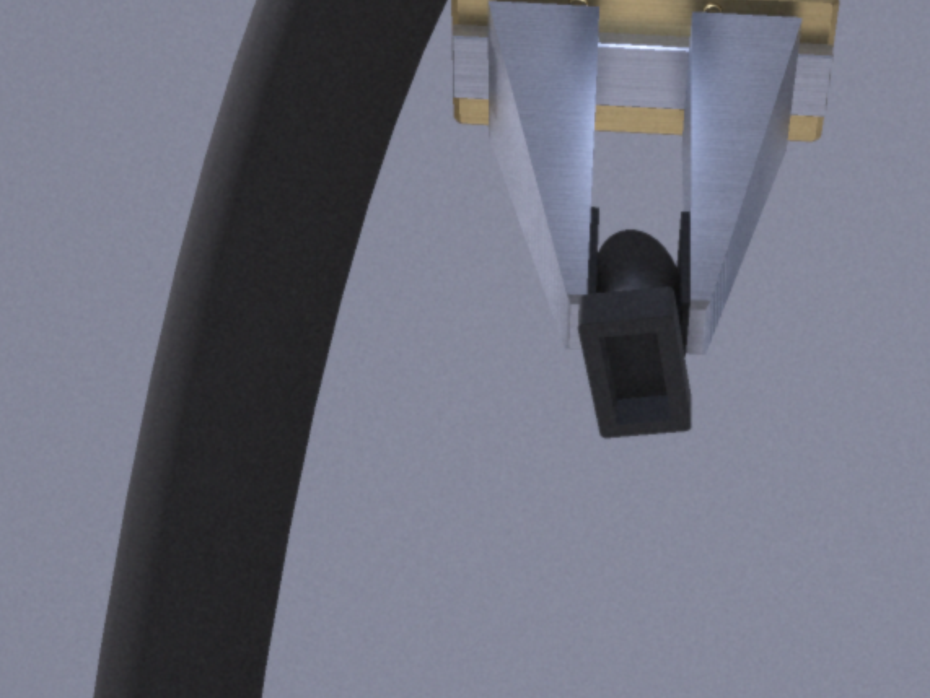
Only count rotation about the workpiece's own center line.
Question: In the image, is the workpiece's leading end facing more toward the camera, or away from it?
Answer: toward
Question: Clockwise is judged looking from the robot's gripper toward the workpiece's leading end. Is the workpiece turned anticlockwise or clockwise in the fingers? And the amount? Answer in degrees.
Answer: clockwise, 11°
